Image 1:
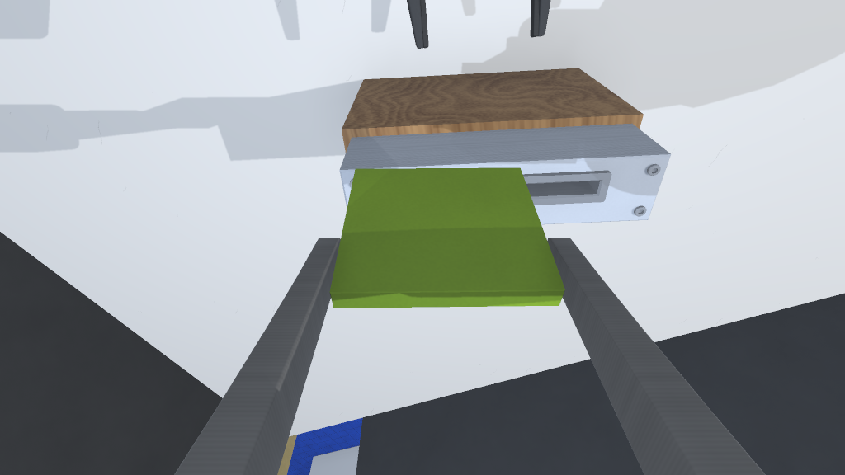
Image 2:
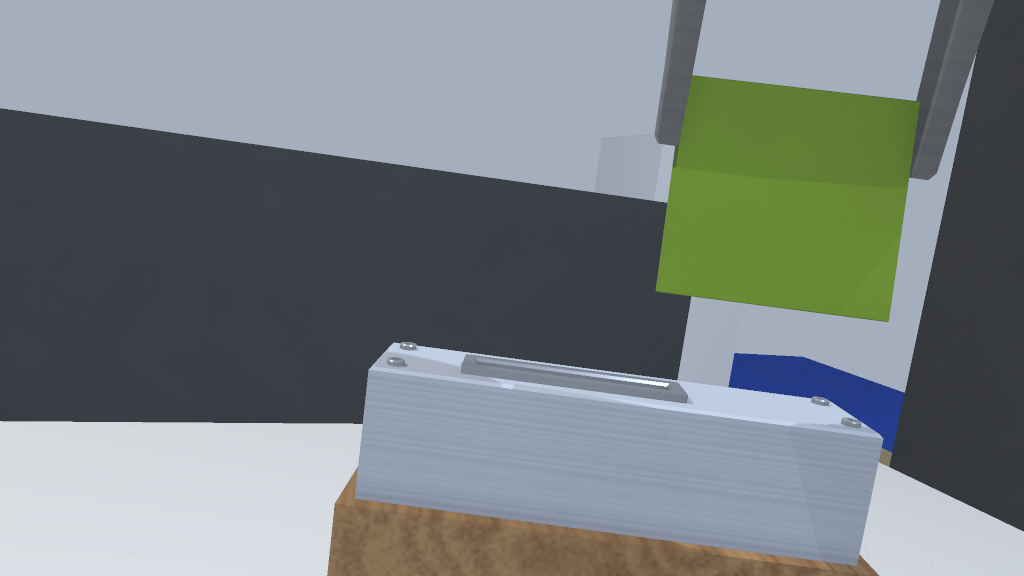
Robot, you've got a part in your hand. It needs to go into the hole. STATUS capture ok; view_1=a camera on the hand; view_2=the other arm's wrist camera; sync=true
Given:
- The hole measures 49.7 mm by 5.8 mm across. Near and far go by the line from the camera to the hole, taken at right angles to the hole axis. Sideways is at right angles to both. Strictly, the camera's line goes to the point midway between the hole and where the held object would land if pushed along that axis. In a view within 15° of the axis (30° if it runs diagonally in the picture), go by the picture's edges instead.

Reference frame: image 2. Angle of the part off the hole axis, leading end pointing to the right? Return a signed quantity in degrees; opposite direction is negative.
2
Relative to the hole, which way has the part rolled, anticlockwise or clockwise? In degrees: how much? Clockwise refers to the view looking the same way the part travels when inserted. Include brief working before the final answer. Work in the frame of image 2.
Across its leading end, its midline runs from (657, 291) to (882, 321)
Matched to the hole, that would run from (658, 292) to (880, 321)
So it's rolled about 3° clockwise
So: Clockwise, 3 deg
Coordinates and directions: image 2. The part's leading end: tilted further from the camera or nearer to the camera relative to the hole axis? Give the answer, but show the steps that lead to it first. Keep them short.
Leading end at (769, 306)
30 mm back along its center line: (787, 171)
If it were straight, that would be at (794, 169)
The difference has a component of 2.4 px further from the camera
At about 0.74 px/mm, that's 2.4 / 0.74 = 3.2 mm
Its tail end leans asin(3.2 / 30) = 6° that way, so its leading end points nearer to the camera
So: Nearer
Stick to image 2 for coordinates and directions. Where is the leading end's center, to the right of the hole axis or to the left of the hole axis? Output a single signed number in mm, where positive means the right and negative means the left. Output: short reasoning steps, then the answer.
Leading end at (769, 306), hole at (573, 374)
Gap along the axis ≈ 26.3 mm
Pushed straight in, it lands at (748, 421)
Its miss has a component of 179.5 px to the right
Scale that way ≈ 4.26 px/mm
Offset = 179.5 / 4.26 = 42.1 mm
So: 42.1
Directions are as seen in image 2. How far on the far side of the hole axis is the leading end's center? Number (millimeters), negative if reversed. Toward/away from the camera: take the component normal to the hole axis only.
-13.2
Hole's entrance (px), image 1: (534, 191)
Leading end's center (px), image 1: (437, 175)
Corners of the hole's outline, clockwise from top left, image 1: (470, 187), (600, 181), (597, 194), (470, 200)
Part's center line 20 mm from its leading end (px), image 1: (440, 217)
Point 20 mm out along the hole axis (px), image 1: (548, 219)
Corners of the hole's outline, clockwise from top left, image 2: (478, 358), (667, 383), (671, 390), (476, 363)
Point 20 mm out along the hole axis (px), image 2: (584, 297)
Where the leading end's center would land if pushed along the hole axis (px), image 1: (434, 141)
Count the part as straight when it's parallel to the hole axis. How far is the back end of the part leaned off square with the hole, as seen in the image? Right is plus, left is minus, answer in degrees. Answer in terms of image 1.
-2°
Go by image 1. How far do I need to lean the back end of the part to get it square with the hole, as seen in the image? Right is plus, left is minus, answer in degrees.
2°
